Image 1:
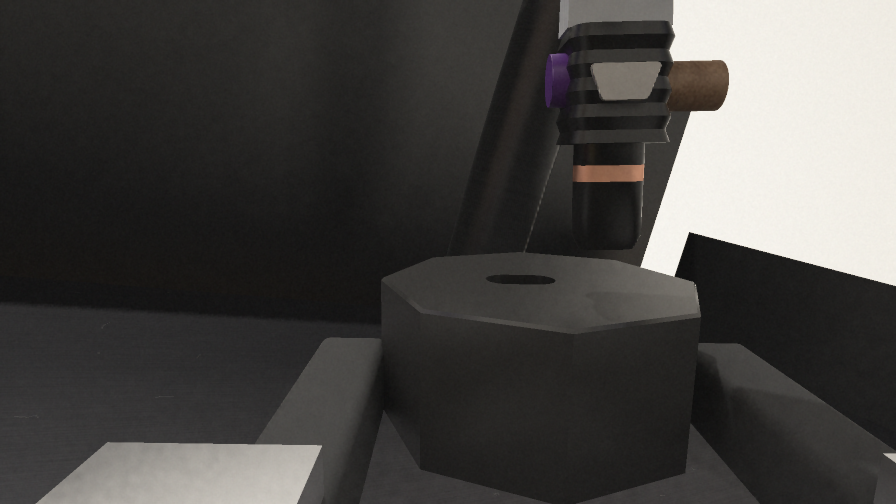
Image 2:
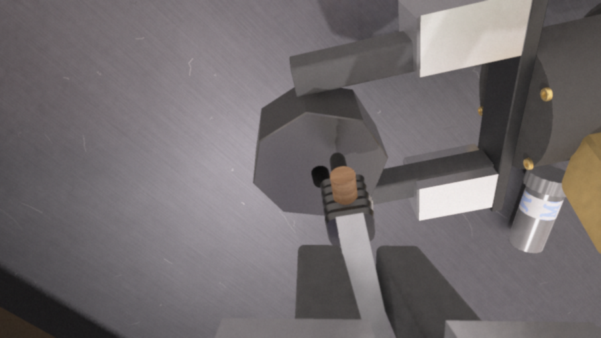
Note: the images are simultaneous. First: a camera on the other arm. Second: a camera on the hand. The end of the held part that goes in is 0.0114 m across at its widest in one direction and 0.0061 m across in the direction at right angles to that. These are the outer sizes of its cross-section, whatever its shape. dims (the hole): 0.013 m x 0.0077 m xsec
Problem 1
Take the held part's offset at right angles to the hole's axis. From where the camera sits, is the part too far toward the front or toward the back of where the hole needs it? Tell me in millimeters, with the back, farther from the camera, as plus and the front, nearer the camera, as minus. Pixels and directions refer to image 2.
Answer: -13 mm

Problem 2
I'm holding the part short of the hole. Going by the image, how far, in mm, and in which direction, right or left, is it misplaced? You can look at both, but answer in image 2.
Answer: 8 mm, right

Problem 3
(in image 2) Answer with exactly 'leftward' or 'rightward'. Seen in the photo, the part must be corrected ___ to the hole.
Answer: leftward

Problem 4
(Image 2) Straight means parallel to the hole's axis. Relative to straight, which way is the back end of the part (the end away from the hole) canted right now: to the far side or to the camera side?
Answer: Far side

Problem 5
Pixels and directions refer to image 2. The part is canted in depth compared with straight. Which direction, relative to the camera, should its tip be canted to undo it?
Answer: Away from the camera

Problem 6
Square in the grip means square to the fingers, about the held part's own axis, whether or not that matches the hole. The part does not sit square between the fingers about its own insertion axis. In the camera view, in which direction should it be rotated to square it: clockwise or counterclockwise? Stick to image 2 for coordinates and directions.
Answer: Clockwise
